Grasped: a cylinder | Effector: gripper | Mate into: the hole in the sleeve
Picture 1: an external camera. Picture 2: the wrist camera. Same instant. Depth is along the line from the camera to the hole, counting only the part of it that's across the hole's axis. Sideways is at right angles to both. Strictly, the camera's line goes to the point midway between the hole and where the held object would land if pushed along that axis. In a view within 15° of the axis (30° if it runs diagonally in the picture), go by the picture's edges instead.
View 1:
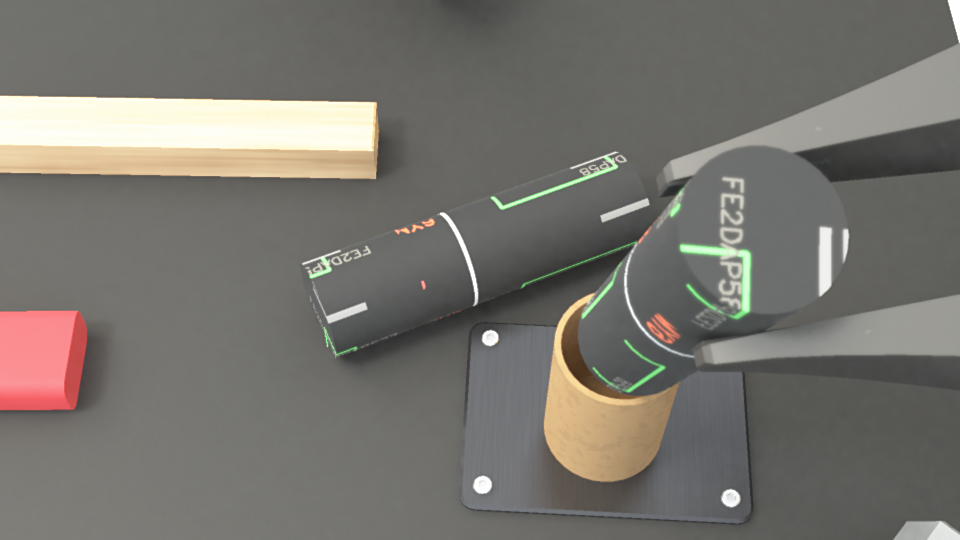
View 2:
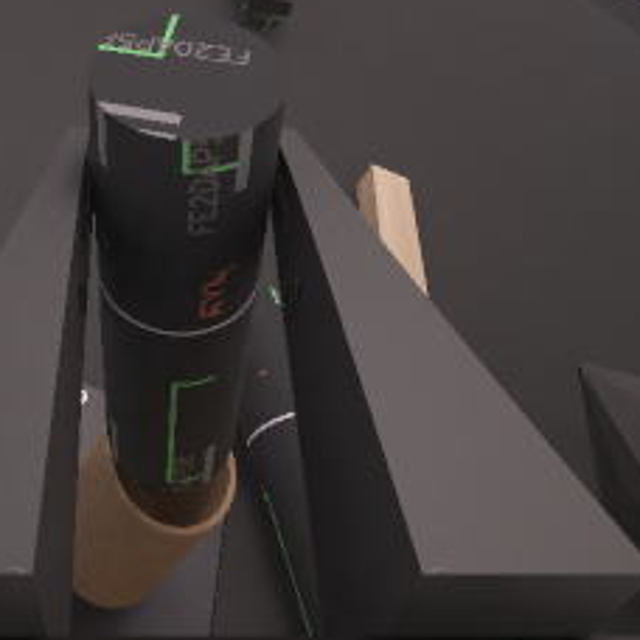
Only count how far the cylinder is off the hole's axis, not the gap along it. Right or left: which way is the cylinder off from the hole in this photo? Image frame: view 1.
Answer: It's off to the right.

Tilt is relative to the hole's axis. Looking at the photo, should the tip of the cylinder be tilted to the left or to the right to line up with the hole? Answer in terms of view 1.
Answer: To the right.

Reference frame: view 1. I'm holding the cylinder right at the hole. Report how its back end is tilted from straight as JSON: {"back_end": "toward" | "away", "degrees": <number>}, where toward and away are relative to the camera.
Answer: {"back_end": "toward", "degrees": 17.8}

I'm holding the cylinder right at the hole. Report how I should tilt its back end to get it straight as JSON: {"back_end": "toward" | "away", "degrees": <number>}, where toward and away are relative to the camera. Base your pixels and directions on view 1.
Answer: {"back_end": "away", "degrees": 17.8}

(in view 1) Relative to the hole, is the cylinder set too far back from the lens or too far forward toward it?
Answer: Too far forward toward the lens, 4.7 mm.

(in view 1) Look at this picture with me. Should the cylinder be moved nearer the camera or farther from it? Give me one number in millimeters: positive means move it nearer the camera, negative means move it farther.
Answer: -4.7 mm

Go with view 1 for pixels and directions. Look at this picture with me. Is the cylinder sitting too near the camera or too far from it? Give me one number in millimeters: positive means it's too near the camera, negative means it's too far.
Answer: +4.7 mm
